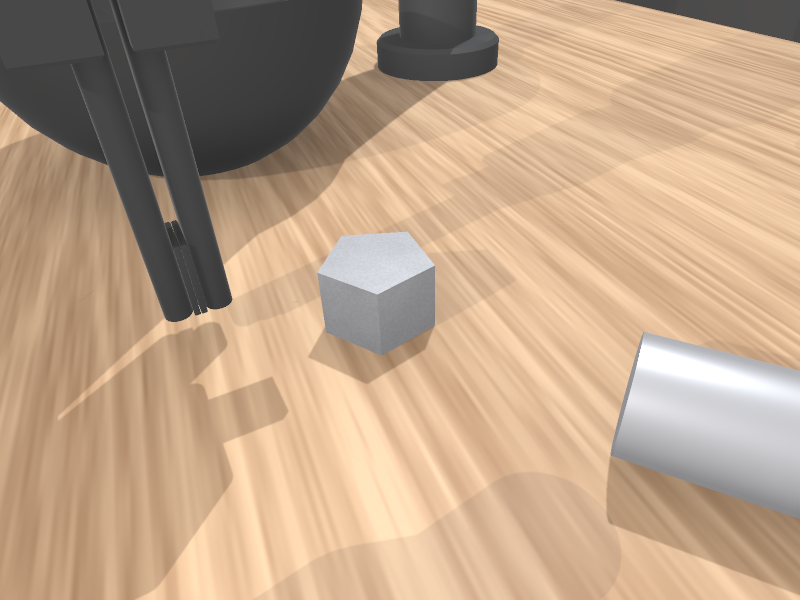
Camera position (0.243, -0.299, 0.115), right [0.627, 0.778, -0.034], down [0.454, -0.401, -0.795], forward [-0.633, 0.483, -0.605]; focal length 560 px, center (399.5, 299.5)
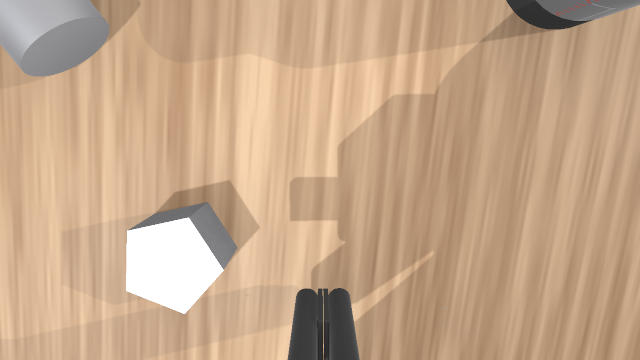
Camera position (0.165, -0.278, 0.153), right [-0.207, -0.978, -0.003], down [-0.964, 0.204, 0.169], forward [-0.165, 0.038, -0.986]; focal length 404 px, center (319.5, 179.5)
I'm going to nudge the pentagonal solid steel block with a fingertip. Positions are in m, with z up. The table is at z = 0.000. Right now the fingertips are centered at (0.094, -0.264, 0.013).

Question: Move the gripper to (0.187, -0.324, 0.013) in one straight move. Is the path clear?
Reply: Yes.

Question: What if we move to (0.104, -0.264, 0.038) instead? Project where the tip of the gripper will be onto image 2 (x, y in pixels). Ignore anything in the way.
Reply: (316, 317)

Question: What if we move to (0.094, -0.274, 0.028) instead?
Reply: (351, 325)

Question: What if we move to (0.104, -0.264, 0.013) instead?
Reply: (317, 284)

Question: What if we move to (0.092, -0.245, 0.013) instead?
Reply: (273, 322)

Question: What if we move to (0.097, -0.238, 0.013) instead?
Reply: (252, 314)
